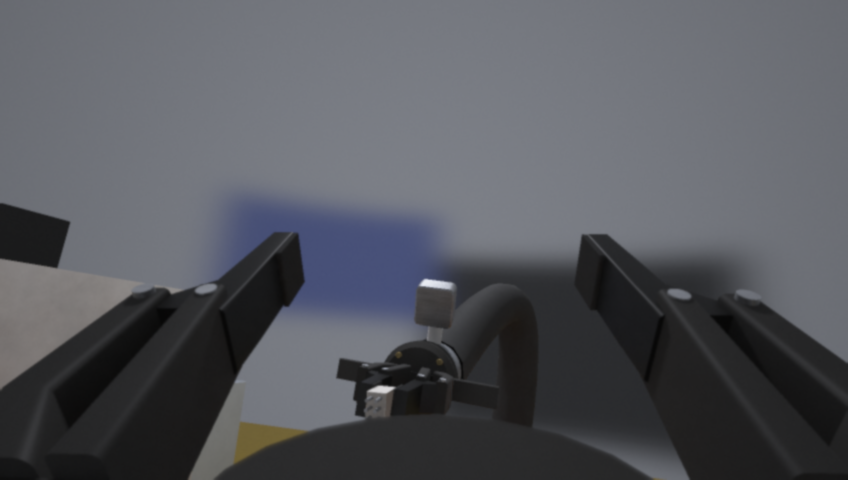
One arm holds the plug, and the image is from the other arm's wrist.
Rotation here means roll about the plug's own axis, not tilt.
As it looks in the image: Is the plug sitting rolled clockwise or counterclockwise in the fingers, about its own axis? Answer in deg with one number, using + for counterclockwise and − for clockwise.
5

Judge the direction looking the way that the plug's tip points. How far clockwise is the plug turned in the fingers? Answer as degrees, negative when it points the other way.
5
